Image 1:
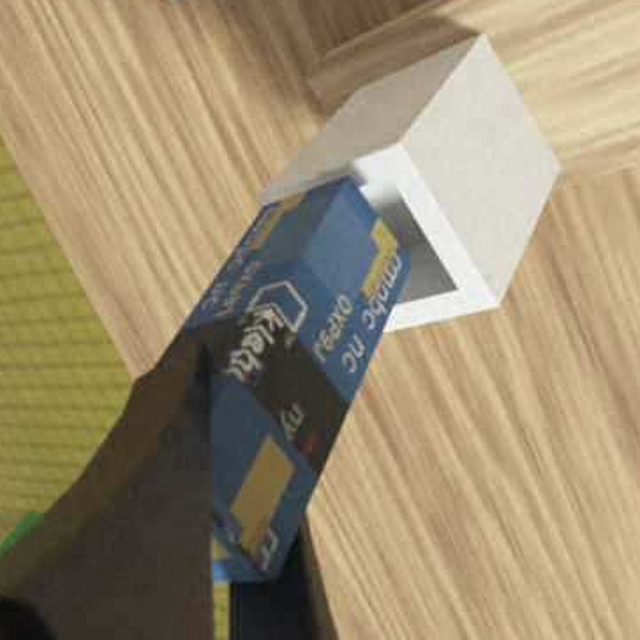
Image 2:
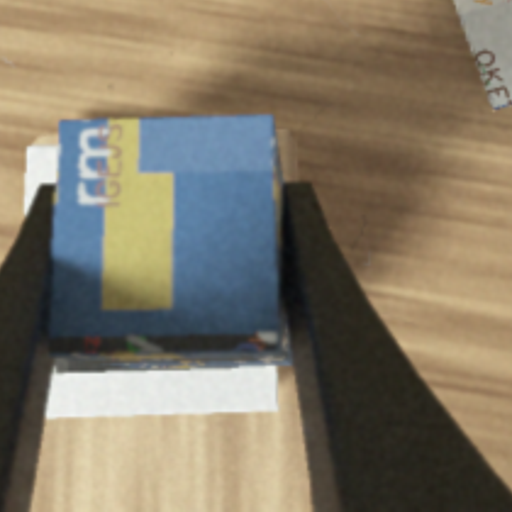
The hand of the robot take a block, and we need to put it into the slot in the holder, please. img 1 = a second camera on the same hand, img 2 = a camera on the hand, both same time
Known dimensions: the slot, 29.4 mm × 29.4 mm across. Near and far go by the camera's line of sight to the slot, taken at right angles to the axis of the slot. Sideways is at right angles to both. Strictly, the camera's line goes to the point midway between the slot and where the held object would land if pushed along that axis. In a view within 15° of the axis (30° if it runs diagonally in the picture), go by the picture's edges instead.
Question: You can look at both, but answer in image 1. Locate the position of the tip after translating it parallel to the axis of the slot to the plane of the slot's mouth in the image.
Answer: [356, 207]
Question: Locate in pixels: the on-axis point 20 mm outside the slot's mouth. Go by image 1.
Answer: [333, 304]
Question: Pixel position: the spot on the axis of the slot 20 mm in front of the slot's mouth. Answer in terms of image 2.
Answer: [145, 258]
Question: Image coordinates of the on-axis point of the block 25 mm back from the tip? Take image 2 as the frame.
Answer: [200, 269]
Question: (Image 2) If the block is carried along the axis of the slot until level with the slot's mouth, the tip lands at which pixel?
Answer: [212, 289]
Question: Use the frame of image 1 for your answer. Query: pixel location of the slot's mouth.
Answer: [370, 250]
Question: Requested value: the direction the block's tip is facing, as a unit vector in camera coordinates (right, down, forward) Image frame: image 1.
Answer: [0.40, -0.52, 0.76]
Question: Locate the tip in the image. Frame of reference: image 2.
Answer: [214, 283]
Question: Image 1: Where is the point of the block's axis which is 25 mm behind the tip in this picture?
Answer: [290, 316]
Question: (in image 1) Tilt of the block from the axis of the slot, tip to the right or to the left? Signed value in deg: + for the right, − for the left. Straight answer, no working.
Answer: -6
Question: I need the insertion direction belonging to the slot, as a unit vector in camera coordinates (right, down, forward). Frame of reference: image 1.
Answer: [0.47, -0.44, 0.77]
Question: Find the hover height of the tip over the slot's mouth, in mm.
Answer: 10.5
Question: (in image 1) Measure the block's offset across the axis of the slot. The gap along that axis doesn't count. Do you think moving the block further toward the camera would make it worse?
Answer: Yes
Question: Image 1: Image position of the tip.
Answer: [336, 233]
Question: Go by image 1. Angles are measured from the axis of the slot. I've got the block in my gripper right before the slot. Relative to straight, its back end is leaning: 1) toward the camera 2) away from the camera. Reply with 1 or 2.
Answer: 2
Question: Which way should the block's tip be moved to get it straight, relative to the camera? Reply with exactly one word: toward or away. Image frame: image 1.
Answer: away
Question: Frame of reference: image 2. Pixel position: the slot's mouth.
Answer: [147, 272]
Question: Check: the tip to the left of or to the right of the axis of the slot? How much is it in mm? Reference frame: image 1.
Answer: 8.0 mm left
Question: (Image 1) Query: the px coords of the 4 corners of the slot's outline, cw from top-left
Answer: [288, 213], [389, 176], [459, 290], [353, 316]
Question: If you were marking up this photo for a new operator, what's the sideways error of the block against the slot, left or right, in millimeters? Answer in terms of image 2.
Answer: Right, 10.7 mm
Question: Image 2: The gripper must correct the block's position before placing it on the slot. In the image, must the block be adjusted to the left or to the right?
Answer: To the left
